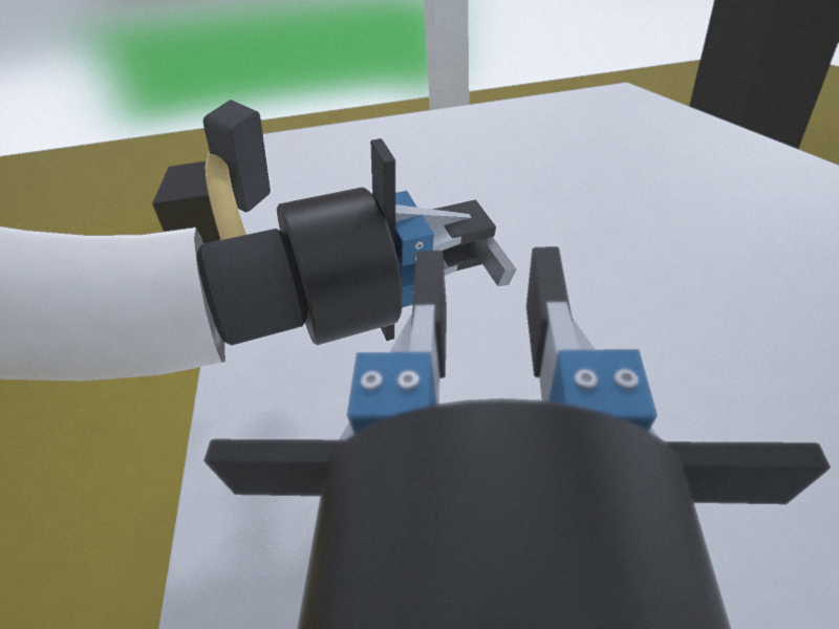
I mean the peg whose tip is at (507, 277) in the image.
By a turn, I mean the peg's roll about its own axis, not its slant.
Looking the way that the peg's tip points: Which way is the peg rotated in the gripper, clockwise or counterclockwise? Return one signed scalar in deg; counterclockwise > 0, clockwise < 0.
13

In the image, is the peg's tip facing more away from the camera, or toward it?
Toward
